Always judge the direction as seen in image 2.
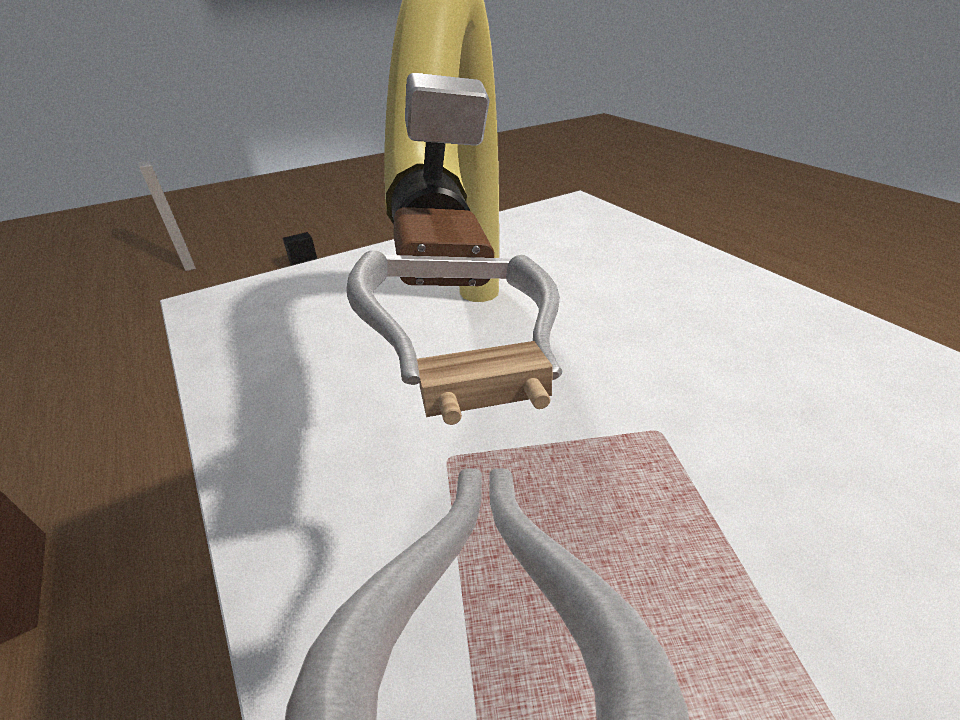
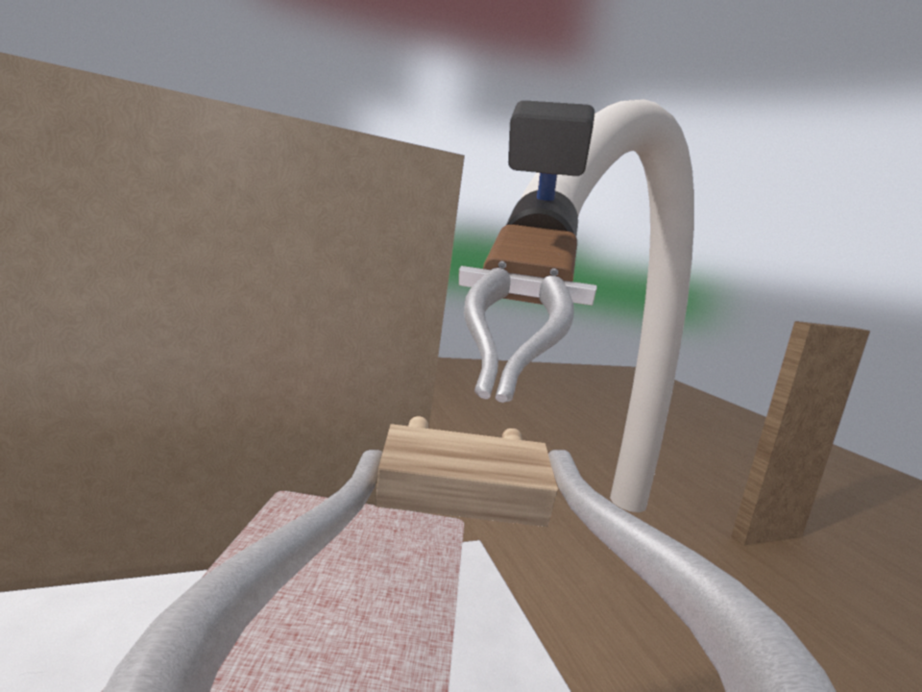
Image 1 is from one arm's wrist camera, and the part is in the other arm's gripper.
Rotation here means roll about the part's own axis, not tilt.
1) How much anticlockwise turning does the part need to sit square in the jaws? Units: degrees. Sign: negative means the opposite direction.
8
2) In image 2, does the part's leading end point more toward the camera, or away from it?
Away
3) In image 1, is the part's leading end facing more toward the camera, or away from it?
Toward
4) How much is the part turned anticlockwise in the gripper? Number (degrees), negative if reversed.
-8
